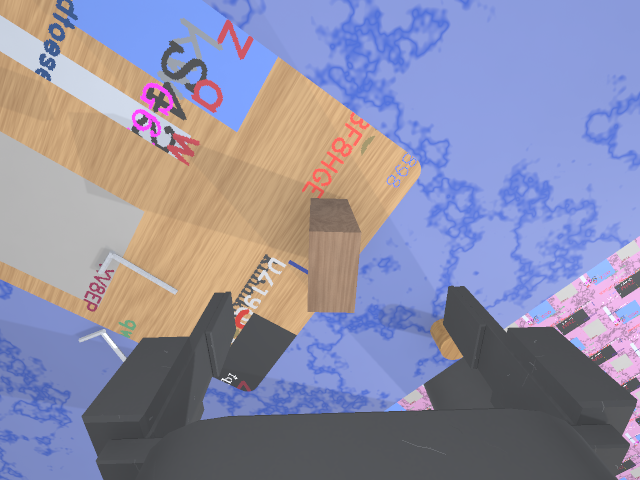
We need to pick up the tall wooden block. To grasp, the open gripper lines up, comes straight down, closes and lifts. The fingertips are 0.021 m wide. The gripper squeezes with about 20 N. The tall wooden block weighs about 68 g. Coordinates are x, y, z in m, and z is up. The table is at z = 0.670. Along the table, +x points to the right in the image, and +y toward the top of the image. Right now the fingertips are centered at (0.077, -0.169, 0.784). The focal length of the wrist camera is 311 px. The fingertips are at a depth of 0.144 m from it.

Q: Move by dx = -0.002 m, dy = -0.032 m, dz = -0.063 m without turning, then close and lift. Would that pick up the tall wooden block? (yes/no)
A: yes

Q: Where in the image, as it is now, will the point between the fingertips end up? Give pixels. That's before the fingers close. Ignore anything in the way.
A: (328, 295)
